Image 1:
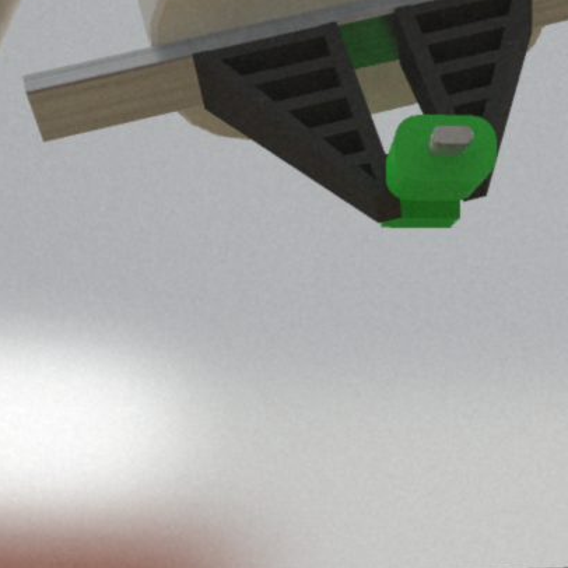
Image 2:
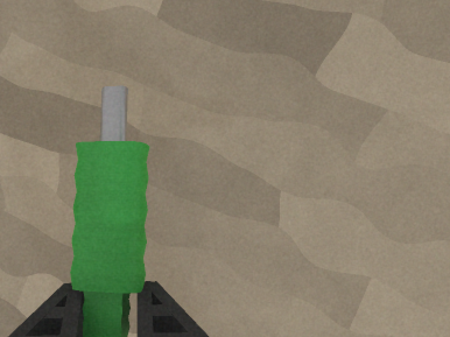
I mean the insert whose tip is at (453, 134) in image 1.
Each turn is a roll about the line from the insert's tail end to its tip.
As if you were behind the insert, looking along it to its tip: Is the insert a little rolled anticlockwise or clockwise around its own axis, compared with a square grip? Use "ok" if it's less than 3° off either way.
anticlockwise

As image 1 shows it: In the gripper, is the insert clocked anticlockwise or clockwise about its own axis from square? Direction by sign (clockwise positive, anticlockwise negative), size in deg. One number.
15

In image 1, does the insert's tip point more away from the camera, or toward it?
toward
